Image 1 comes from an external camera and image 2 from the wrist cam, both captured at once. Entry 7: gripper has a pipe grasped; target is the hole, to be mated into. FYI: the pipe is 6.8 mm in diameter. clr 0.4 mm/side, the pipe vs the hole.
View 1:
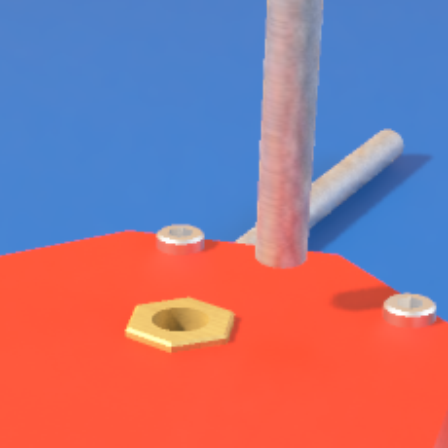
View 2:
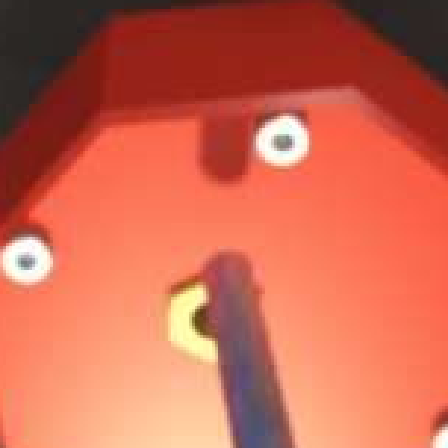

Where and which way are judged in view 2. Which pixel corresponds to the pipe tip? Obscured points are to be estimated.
[227, 272]
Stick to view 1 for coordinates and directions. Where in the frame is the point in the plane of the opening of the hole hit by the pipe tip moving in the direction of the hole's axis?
[279, 306]
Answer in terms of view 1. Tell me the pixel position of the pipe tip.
[280, 256]
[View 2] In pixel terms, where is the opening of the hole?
[215, 320]
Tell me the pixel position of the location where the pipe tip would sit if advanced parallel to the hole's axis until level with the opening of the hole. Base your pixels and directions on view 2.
[225, 239]
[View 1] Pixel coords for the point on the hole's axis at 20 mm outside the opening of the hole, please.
[181, 174]
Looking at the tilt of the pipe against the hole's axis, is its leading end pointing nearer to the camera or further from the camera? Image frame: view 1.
Further
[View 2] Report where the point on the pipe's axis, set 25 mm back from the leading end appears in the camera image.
[256, 412]
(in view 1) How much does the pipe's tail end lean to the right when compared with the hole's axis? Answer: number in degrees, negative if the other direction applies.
1
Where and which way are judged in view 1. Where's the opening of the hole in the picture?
[180, 319]
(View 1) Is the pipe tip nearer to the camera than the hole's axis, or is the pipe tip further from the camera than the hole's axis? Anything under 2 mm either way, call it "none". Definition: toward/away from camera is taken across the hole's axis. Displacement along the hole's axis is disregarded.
Further
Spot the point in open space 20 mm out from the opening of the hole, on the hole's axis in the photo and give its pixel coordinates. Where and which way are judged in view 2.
[221, 424]
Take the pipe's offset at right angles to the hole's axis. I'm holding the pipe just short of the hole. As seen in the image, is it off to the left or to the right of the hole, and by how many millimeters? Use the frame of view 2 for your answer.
To the right, 2 mm
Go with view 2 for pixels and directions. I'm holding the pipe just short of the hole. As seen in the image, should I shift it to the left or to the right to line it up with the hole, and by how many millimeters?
To the left, 2 mm
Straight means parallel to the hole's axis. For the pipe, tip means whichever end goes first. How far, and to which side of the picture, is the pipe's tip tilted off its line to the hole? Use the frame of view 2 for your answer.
5° to the left
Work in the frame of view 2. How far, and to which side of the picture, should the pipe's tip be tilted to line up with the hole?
5° to the right
